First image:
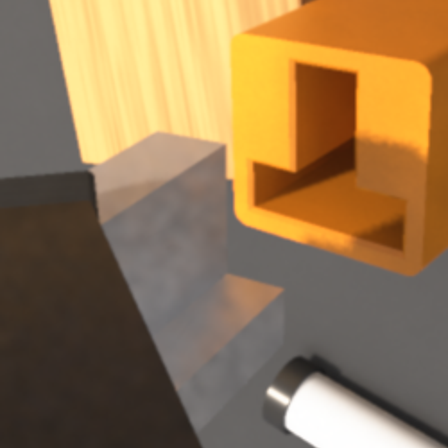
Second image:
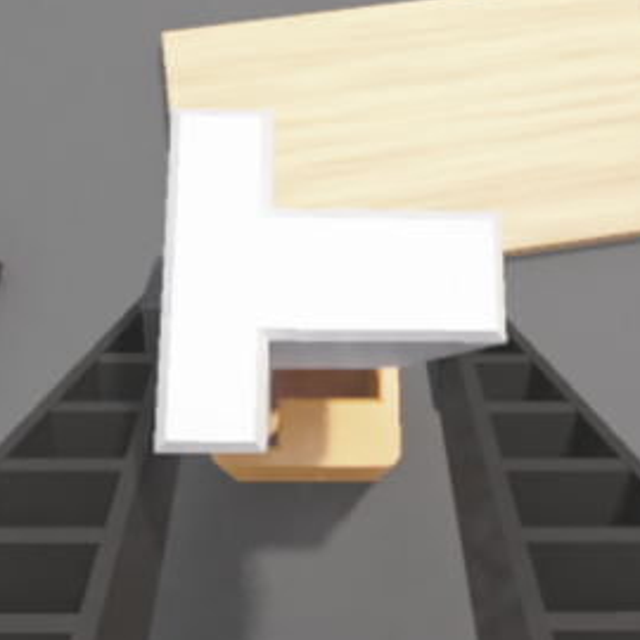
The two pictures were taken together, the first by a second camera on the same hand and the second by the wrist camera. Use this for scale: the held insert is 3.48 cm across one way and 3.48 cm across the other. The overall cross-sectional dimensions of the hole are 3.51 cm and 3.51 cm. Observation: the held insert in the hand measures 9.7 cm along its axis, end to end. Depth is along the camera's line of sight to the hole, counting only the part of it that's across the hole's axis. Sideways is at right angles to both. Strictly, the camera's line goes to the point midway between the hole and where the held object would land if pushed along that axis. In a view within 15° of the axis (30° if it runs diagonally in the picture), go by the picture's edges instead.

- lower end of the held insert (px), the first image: [196, 227]
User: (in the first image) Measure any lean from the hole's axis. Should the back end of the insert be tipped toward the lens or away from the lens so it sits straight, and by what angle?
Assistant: Away from the lens, 7.7°
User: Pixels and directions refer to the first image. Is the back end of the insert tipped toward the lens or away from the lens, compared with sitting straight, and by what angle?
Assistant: Toward the lens, 7.7°
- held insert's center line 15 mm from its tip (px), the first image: [150, 261]
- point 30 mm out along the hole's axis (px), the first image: [232, 206]
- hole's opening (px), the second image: [306, 369]
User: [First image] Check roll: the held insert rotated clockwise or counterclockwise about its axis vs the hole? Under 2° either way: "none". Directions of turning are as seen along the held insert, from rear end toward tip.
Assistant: none
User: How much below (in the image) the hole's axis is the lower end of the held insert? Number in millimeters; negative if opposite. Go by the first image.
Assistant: -0.2
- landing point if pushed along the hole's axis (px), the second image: [306, 369]
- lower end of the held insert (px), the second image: [305, 334]
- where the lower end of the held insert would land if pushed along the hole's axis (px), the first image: [321, 151]
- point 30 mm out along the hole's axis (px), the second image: [304, 345]
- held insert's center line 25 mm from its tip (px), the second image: [309, 325]
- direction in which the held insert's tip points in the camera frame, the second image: [-0.06, 0.26, 0.96]
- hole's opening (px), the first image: [322, 151]
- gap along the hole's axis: 40.5 mm
